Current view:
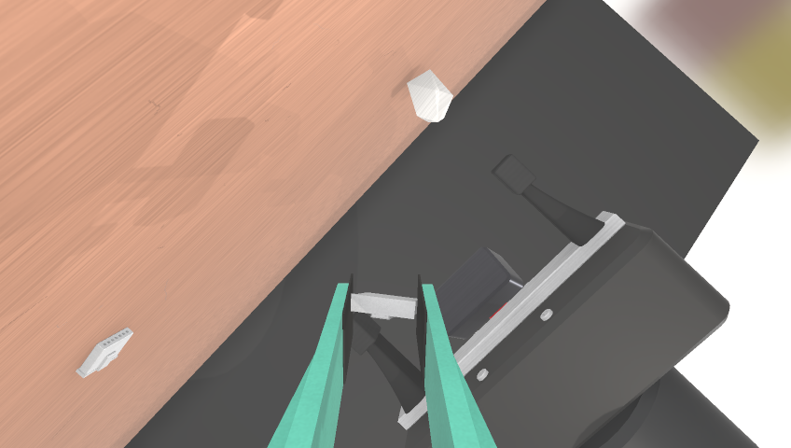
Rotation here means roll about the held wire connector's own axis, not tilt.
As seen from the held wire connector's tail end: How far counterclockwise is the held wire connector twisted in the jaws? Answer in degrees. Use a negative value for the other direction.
-6
